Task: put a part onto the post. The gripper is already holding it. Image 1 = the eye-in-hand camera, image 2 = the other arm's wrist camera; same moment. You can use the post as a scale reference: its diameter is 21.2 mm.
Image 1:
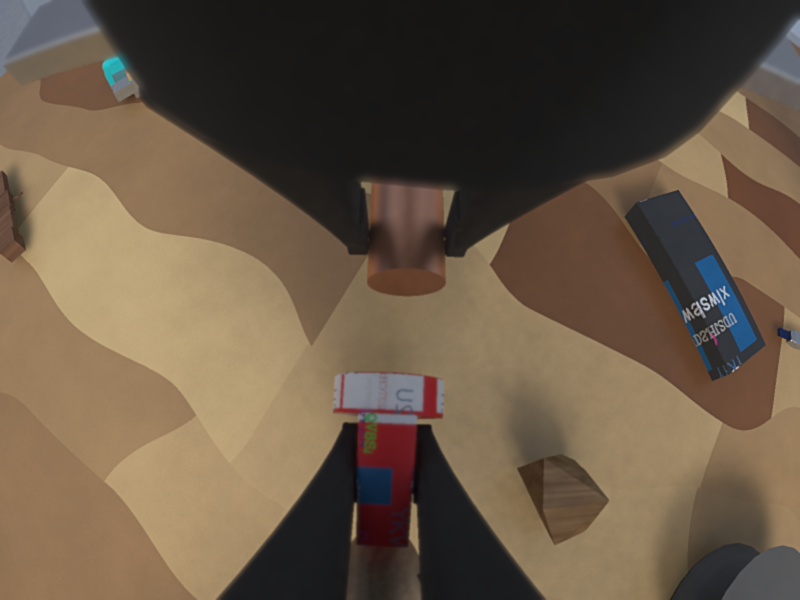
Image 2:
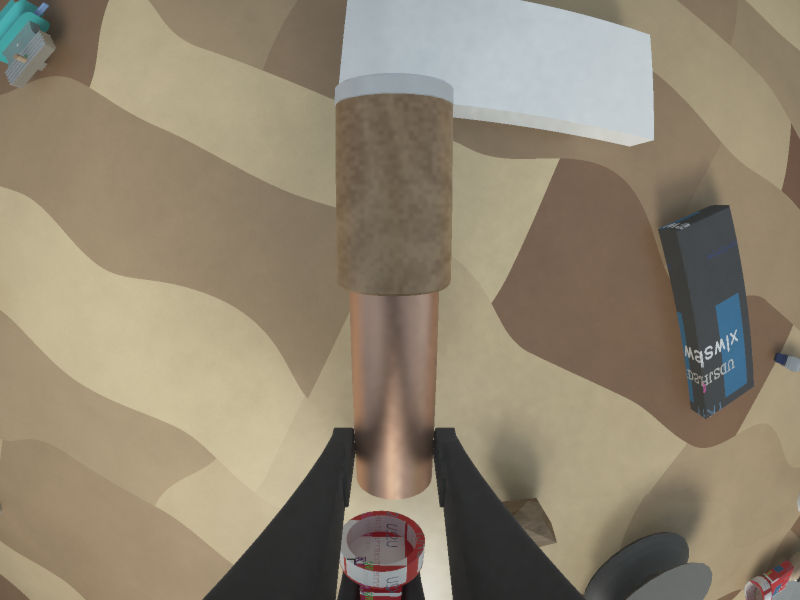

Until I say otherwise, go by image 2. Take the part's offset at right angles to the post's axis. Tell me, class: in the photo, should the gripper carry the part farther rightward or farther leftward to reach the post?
It should carry it farther rightward.
